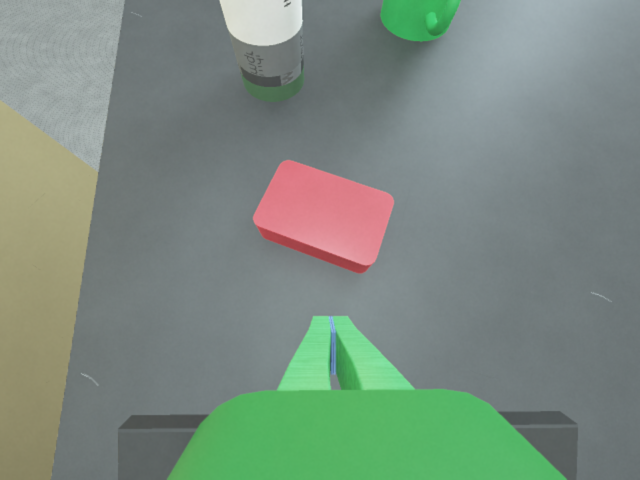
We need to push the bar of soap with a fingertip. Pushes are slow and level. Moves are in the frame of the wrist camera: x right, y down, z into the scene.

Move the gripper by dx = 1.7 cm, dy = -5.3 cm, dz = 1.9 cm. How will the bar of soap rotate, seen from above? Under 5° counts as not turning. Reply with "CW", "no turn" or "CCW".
CCW
